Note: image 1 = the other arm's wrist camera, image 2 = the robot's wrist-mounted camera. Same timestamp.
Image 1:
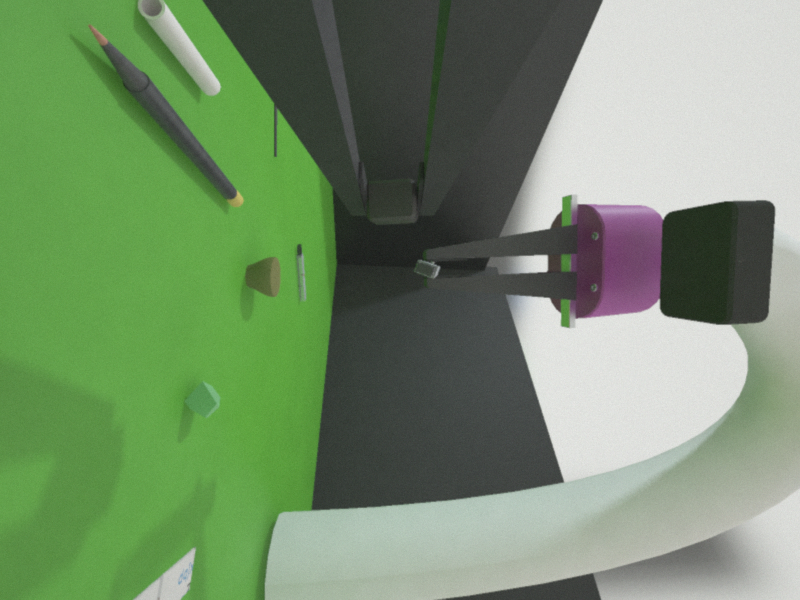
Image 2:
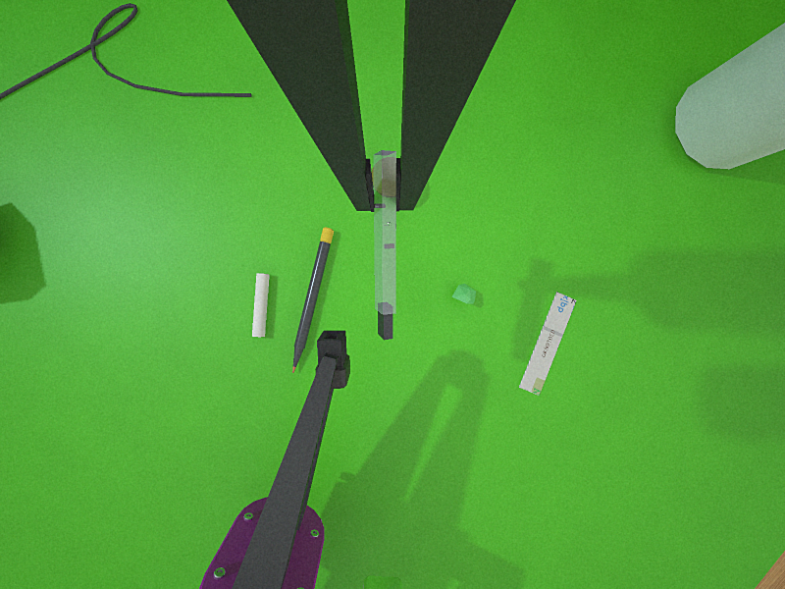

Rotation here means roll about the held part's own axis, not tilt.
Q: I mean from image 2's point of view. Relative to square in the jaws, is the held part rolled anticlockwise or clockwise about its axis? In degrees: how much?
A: Anticlockwise, 22°

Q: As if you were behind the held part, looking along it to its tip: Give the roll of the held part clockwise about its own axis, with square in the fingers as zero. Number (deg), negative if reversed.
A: -22

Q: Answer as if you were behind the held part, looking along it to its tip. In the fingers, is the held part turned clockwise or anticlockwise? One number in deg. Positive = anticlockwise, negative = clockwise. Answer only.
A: 22

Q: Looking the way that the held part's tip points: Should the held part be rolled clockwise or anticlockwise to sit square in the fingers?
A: Clockwise
